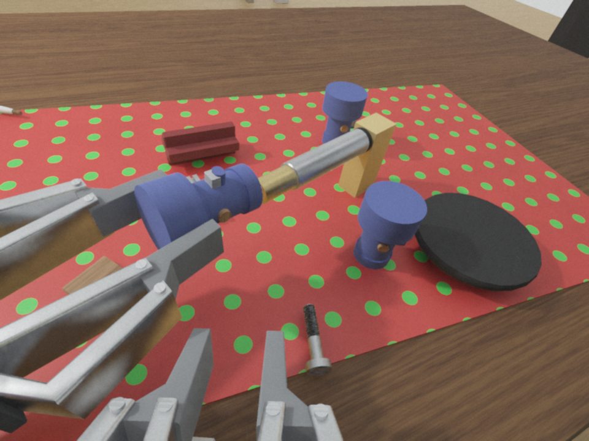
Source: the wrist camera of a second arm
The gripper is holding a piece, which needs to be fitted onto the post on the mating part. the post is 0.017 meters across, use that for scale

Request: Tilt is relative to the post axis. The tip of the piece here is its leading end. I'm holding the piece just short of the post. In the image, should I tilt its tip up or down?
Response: Up

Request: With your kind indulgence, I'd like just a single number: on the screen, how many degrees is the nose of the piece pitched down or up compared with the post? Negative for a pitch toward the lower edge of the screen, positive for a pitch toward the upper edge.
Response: -4°

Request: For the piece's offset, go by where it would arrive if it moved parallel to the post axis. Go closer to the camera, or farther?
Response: Farther.

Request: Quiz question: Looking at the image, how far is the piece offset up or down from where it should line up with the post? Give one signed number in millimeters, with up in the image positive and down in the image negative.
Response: +5.9 mm

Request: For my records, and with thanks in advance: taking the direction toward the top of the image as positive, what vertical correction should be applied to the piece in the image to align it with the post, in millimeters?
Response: -5.9 mm

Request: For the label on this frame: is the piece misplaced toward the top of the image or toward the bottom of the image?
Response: Top
